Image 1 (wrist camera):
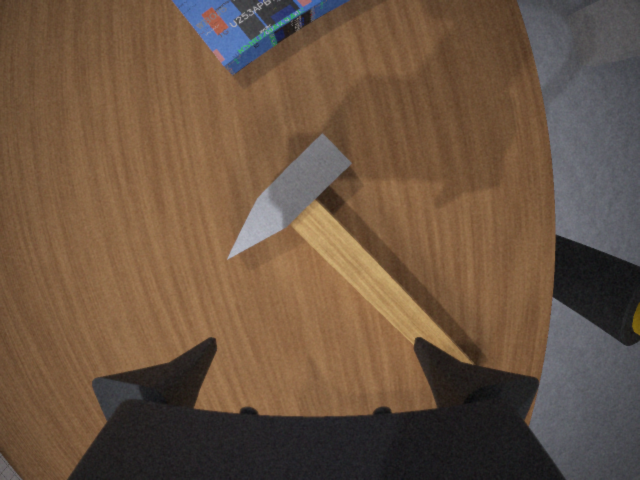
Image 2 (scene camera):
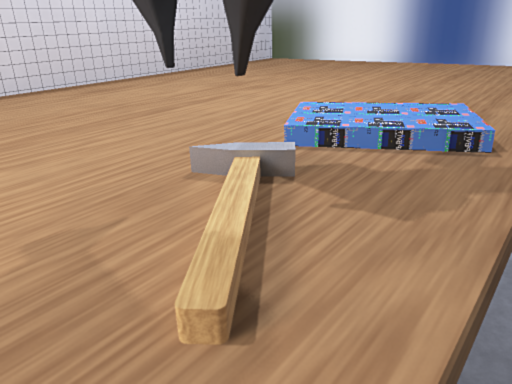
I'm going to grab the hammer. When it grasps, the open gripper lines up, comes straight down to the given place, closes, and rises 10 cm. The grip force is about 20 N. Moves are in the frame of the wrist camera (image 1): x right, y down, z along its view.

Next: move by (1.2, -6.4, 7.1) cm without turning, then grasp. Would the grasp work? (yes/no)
no

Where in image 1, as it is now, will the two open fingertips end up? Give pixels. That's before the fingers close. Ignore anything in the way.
(268, 209) and (402, 210)

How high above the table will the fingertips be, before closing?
1.2 cm

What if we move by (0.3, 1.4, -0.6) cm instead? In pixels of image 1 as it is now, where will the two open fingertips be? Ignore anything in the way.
(221, 379) and (422, 377)

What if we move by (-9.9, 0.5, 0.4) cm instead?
(62, 328) and (194, 347)

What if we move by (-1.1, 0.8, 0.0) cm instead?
(194, 357) and (388, 360)

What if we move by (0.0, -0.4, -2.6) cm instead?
(194, 354) and (434, 354)
